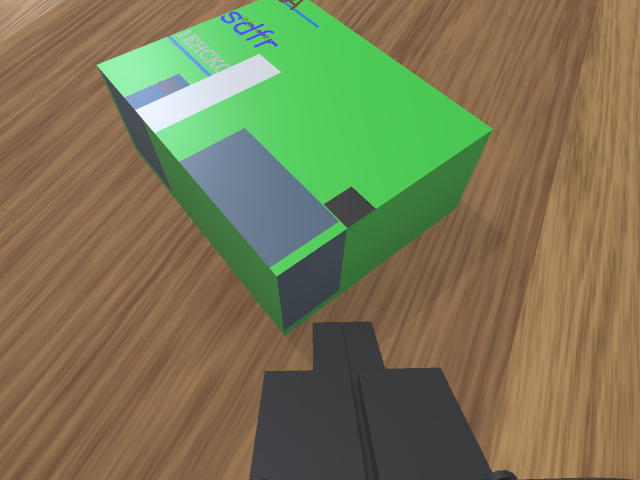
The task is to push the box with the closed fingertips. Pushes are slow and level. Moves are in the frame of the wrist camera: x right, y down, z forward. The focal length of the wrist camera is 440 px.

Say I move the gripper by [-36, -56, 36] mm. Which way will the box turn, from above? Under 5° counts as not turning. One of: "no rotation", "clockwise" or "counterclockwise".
clockwise

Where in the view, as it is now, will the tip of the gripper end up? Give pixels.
[241, 168]

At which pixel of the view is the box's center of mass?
[288, 141]

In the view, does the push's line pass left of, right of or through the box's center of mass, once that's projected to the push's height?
Left of it
